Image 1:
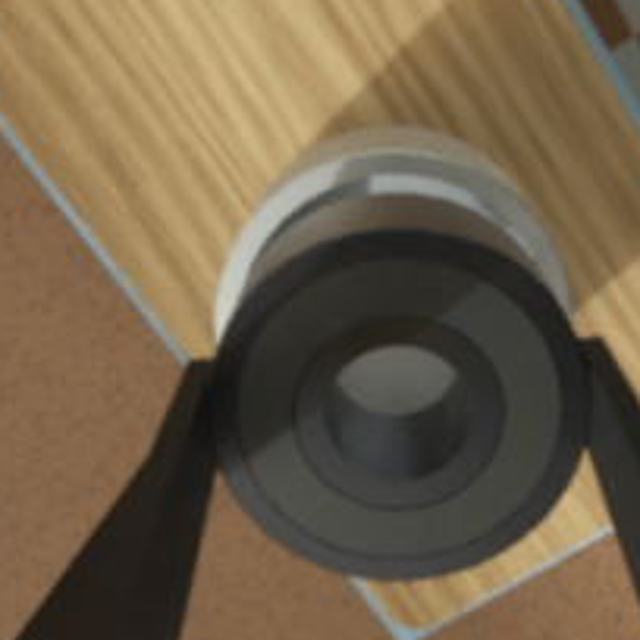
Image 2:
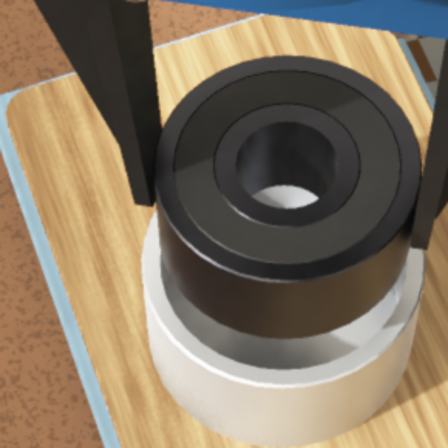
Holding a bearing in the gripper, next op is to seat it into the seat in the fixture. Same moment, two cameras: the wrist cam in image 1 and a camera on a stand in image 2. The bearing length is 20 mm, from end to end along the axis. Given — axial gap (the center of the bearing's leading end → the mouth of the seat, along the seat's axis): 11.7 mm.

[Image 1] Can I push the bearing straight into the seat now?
Yes. It's lined up and straight, so push it straight in.
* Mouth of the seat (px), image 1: (393, 329)
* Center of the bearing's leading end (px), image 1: (395, 356)
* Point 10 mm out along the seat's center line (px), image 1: (395, 352)
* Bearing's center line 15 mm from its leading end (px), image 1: (397, 398)
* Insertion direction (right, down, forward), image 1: [0.01, -0.33, 0.95]
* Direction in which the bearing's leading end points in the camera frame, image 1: [0.01, -0.33, 0.95]
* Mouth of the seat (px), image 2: (282, 259)
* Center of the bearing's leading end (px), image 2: (284, 226)
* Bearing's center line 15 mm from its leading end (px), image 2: (285, 181)
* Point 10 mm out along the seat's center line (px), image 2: (283, 231)
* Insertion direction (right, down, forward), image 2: [0.08, 0.42, 0.90]
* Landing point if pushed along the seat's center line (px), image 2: (282, 259)
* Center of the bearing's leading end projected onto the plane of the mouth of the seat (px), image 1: (393, 329)
